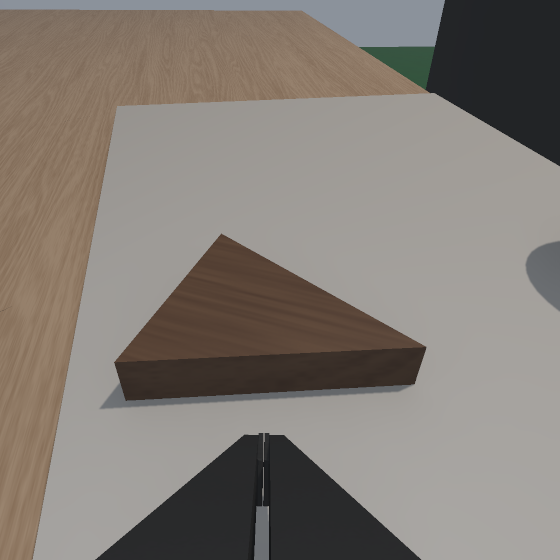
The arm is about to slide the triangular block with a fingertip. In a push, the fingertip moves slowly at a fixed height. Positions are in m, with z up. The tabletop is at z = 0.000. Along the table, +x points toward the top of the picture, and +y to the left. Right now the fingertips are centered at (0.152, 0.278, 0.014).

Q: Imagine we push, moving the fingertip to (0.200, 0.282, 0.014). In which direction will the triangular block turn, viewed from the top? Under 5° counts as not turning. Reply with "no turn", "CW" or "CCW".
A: no turn

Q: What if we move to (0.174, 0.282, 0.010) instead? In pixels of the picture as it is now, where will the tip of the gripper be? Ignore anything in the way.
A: (250, 392)

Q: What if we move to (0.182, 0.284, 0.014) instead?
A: (247, 364)
